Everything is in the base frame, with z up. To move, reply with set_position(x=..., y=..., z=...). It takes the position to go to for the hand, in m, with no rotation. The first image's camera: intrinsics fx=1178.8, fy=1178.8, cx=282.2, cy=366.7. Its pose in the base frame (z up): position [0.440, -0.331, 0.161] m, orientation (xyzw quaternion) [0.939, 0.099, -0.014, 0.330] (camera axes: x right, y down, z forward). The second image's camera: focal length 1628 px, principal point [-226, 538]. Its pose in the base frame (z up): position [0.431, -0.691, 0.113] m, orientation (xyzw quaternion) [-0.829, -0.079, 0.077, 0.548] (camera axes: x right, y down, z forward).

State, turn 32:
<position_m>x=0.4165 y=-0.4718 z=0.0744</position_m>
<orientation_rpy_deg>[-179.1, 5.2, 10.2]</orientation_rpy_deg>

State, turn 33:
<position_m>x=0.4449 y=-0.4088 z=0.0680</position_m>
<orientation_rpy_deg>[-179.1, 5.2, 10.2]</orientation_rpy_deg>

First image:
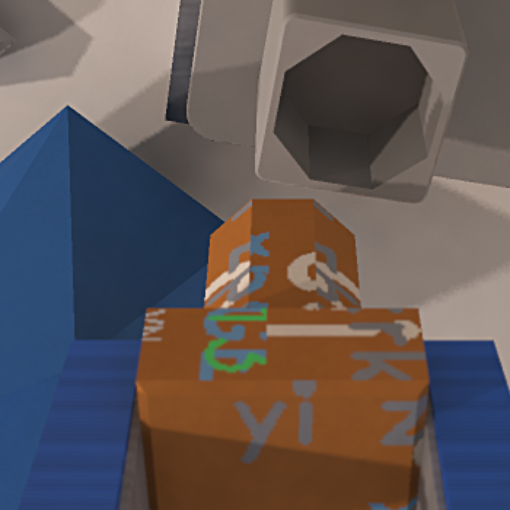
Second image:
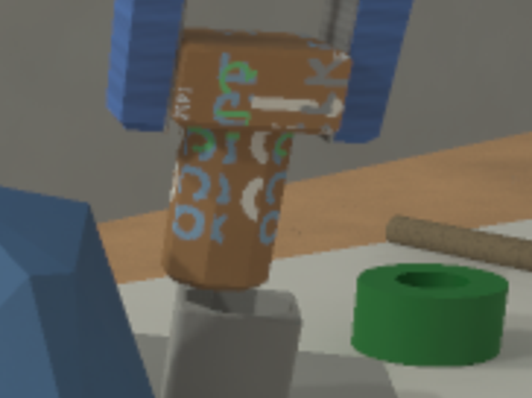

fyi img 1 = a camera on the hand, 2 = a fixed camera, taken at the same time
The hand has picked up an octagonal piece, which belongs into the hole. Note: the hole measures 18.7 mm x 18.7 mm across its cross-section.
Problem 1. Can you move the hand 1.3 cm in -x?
set_position(x=0.4319, y=-0.4088, z=0.0680)
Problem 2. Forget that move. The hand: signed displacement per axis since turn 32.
x=0.0284 y=0.0630 z=-0.0064
